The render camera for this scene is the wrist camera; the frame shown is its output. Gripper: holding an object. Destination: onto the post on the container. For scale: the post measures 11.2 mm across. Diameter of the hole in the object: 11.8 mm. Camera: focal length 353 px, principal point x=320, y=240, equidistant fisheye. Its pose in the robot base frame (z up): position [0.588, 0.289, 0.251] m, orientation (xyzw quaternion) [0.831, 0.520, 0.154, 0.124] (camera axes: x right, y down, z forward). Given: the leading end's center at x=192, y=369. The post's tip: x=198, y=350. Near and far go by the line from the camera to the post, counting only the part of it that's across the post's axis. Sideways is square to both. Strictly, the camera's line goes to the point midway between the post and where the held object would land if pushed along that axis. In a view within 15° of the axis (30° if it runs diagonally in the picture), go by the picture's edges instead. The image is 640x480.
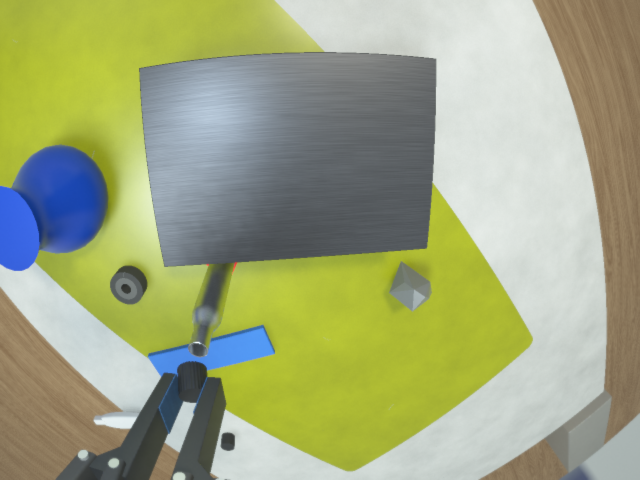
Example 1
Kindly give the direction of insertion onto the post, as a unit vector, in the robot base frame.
[-0.05, 0.06, -1.00]

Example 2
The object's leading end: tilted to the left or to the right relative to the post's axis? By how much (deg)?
15 degrees left

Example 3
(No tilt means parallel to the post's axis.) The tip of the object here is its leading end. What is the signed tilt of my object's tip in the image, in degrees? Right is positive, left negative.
-15°

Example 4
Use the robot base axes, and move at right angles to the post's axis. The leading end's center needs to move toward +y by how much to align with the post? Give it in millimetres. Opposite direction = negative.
2.5

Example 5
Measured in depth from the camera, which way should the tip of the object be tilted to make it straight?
Away from the camera

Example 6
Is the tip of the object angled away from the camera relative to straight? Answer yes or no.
no

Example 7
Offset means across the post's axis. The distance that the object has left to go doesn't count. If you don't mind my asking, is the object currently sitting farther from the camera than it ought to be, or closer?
farther

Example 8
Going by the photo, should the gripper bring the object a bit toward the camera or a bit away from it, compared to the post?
A bit toward the camera, 2.9 mm.

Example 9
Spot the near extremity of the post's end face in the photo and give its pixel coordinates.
x=199, y=343

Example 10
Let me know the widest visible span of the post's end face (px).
21

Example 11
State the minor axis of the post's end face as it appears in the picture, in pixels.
14

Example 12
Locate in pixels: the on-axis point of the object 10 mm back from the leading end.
x=193, y=385

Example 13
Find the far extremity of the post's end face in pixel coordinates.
x=196, y=357

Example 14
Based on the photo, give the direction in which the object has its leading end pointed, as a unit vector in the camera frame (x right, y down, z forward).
[-0.28, -0.60, 0.75]

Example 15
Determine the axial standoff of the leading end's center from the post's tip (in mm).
12.1

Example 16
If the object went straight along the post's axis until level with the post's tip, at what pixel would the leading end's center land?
x=196, y=353

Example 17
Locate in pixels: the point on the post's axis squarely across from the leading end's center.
x=194, y=366

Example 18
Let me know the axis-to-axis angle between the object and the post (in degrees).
17
